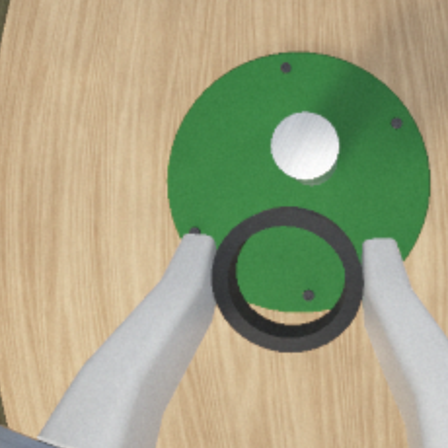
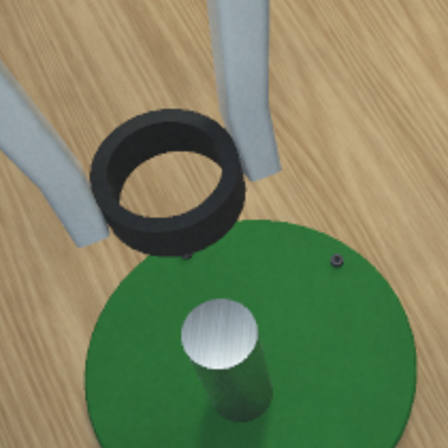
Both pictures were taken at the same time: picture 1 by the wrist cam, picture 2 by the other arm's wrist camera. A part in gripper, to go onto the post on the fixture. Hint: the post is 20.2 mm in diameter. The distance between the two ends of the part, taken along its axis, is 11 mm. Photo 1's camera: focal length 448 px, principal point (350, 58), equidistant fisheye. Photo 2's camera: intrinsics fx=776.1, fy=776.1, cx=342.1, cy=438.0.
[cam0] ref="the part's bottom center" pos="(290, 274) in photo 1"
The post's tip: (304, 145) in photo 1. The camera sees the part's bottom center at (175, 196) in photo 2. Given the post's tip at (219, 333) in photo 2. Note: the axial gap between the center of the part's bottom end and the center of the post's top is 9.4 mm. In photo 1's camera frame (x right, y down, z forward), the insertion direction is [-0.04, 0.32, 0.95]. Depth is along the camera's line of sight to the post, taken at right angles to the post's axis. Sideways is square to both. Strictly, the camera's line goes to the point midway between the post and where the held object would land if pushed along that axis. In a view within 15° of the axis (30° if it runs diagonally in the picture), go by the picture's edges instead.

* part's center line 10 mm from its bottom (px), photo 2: (165, 171)
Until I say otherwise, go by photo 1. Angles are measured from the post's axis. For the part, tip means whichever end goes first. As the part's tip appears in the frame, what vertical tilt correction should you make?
Tip tilted down
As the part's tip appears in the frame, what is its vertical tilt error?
Tip tilted up
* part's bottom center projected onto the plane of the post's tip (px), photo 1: (293, 269)
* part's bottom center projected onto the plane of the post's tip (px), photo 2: (182, 216)
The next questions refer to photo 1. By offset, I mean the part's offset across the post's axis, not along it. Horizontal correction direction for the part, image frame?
right
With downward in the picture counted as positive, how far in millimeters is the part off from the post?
+37.3 mm
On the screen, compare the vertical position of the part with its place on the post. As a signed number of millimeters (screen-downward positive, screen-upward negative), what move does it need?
-37.3 mm
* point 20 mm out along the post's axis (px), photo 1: (300, 134)
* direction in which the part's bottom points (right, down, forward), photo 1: [-0.05, 0.26, 0.97]
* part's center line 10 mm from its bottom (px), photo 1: (286, 282)
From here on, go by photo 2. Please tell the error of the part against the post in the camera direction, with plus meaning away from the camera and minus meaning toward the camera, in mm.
+37.4 mm
